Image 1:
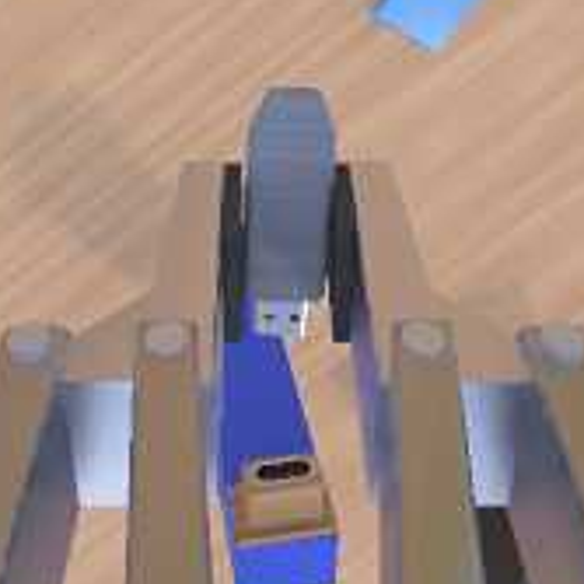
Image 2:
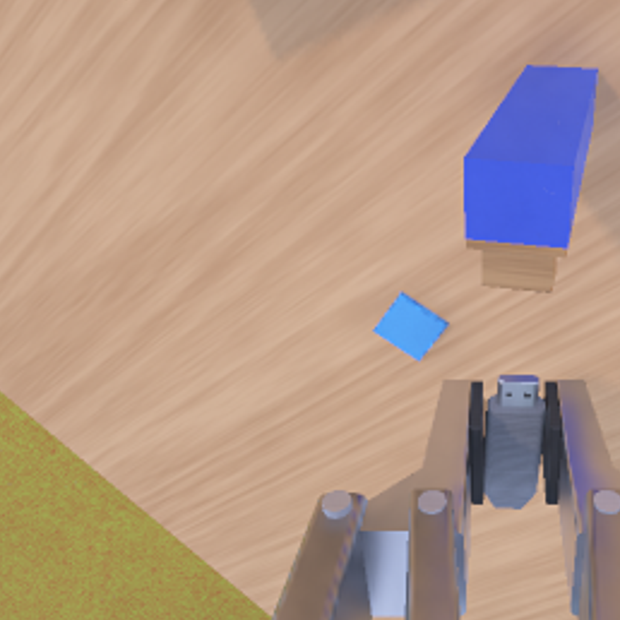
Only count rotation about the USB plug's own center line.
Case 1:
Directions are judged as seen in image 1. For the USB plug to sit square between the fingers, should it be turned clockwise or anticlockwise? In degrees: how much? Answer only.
0°
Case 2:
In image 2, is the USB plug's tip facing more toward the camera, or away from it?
Toward
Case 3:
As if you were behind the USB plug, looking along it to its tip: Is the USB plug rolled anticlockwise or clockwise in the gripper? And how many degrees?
0°
